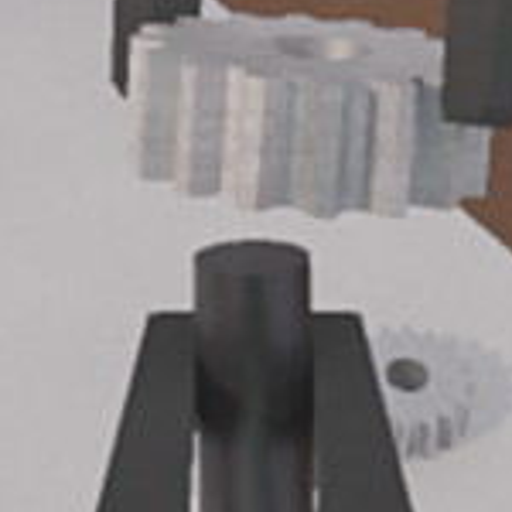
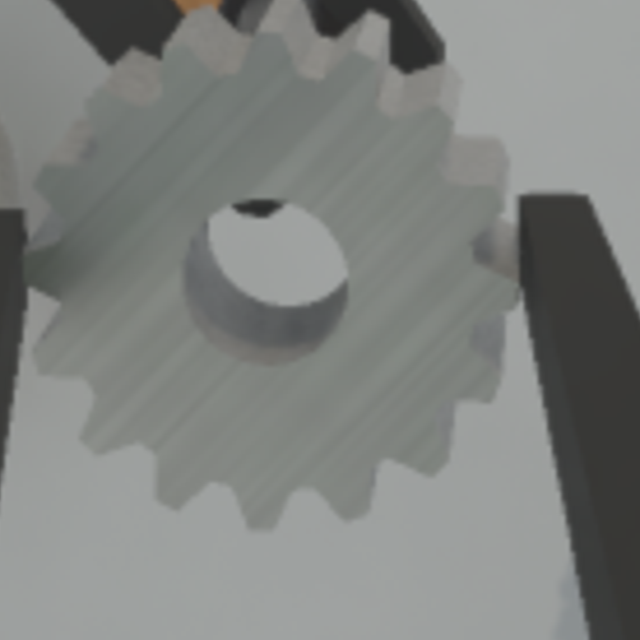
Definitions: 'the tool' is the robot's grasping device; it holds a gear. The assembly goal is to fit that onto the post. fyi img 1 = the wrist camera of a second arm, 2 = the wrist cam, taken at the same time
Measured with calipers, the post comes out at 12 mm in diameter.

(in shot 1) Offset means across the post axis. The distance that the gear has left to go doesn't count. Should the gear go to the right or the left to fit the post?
It should go to the left.
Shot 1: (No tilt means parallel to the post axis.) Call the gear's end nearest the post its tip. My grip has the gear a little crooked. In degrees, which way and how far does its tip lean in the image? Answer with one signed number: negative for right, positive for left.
5.2°
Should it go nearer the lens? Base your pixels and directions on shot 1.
Yes
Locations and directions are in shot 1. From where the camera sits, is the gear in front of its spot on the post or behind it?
behind
